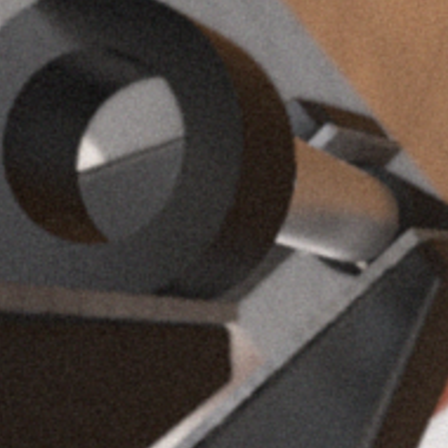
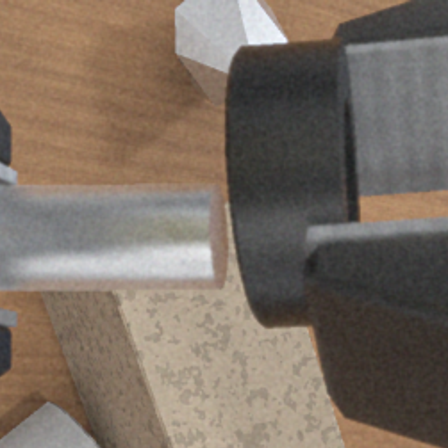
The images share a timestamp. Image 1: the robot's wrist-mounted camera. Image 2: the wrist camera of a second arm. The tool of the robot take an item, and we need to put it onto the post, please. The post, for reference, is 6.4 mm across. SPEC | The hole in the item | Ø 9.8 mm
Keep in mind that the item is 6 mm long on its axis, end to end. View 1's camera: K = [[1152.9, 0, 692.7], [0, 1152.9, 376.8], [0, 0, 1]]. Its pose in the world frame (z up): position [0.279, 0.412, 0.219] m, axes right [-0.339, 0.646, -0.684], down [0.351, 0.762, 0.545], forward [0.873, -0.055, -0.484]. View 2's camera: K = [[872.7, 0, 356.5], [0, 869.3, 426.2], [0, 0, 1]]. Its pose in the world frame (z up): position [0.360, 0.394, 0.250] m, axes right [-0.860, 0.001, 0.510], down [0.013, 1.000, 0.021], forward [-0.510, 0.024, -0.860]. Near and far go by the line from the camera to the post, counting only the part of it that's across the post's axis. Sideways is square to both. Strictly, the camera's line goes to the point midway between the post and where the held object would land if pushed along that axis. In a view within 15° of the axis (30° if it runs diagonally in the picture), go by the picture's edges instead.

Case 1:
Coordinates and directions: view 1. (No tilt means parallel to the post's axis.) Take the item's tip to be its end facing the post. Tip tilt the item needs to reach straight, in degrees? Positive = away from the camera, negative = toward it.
+3°
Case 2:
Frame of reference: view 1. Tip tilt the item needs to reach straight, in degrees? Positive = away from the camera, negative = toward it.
+3°
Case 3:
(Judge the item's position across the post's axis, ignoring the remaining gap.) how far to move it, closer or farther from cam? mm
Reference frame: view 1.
closer, 3.1 mm
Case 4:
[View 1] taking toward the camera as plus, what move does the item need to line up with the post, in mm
+3.1 mm
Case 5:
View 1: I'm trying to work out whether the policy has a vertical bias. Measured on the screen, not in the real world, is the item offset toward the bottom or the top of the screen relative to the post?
Bottom
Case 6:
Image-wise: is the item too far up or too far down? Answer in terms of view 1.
Too far down
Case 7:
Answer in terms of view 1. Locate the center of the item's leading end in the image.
[161, 167]
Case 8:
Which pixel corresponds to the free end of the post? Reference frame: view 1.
[242, 173]
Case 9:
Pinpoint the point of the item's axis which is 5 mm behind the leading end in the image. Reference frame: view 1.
[101, 148]
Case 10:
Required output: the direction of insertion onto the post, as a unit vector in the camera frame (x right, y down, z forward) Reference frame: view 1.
[0.08, 0.01, 1.00]
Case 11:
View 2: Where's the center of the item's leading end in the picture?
[253, 192]
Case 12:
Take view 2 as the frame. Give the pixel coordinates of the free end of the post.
[219, 237]
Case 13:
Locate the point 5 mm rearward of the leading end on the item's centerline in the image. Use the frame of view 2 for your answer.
[339, 187]
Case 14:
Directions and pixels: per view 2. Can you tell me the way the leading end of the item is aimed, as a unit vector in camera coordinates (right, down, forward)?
[-1.00, 0.04, 0.07]
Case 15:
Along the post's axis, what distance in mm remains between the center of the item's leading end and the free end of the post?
2.5 mm
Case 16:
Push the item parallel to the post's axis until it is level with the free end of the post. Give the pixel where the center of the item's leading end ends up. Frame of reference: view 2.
[210, 193]
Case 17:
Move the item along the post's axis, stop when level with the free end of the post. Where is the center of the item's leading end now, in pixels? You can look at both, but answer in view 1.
[185, 176]
